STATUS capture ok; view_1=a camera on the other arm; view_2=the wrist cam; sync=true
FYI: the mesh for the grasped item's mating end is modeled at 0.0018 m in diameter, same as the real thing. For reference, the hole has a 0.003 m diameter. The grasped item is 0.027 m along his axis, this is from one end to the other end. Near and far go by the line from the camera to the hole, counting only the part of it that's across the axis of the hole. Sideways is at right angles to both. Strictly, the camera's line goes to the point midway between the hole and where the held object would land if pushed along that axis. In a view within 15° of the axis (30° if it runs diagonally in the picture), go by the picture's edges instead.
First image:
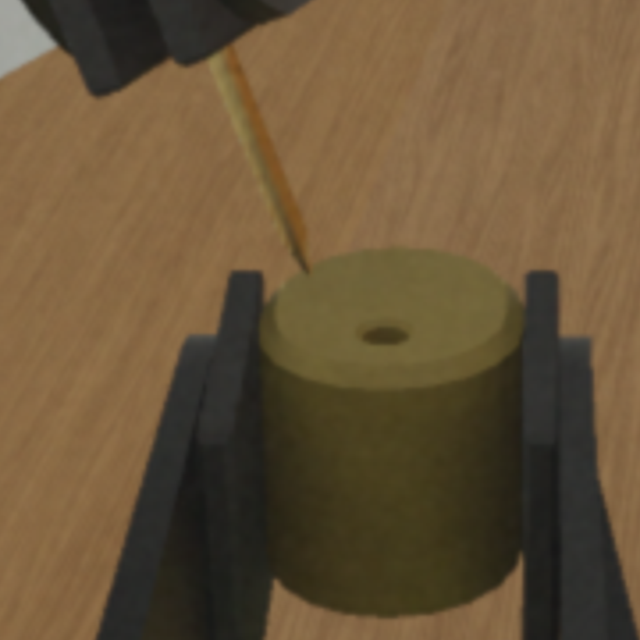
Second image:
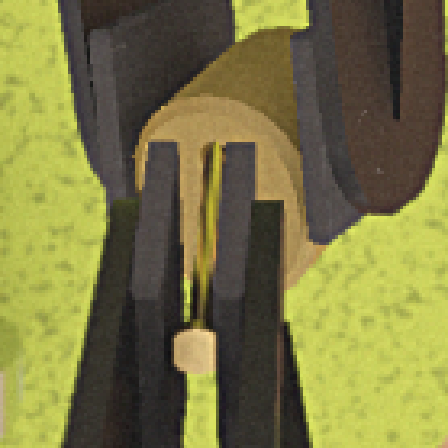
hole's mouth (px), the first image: (385, 331)
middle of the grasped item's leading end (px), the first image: (309, 275)
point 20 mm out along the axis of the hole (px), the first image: (379, 37)
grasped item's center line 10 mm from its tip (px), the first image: (249, 124)
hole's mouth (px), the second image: (213, 161)
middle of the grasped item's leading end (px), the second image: (216, 141)
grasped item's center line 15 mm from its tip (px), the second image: (206, 251)
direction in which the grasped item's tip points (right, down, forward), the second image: [0.01, -0.44, 0.90]
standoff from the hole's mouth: 6.3 mm
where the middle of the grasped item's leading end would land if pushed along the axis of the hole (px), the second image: (248, 110)
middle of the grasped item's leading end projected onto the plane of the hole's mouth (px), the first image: (312, 367)
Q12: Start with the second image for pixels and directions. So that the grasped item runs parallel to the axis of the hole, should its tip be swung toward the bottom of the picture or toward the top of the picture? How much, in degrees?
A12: 22 degrees down
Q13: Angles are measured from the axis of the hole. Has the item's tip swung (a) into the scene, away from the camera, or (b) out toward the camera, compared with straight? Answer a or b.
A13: a
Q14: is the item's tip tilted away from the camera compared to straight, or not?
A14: yes
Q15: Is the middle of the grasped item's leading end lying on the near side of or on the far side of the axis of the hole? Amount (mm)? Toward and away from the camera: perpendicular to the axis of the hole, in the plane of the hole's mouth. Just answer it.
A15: 6.3 mm to the near side
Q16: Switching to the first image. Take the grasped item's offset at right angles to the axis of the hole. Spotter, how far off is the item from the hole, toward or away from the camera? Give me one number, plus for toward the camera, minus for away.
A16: +4.5 mm
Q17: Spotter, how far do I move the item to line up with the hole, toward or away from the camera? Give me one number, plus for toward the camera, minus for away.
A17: -4.5 mm
